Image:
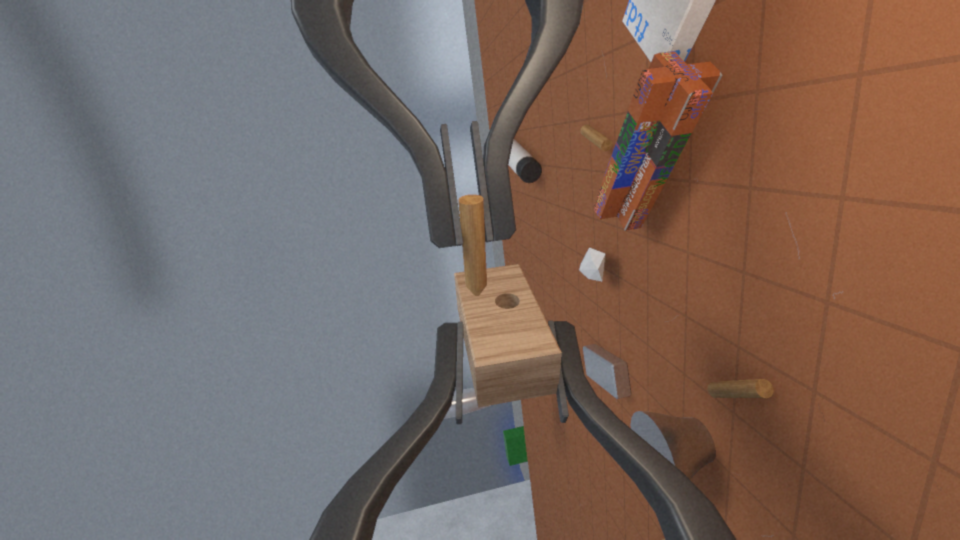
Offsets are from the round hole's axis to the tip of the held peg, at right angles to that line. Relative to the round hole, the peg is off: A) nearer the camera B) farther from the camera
A
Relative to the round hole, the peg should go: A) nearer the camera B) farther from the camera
B
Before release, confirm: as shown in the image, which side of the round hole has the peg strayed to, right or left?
Left
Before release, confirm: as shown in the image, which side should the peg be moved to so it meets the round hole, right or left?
Right
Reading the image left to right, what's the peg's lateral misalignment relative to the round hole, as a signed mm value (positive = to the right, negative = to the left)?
-8.7 mm
